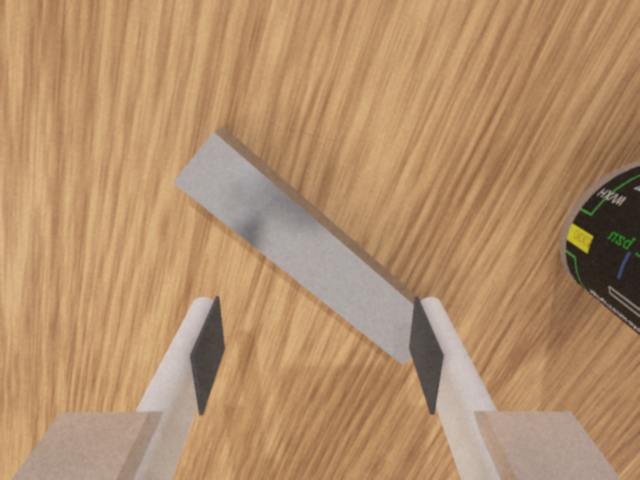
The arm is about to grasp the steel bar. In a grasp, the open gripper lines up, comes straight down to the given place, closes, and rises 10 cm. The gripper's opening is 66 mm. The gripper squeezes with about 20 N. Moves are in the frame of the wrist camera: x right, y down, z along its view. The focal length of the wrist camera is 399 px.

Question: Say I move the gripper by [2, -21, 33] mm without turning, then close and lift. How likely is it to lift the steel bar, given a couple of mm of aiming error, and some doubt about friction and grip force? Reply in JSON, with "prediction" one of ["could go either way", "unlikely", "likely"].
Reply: {"prediction": "could go either way"}
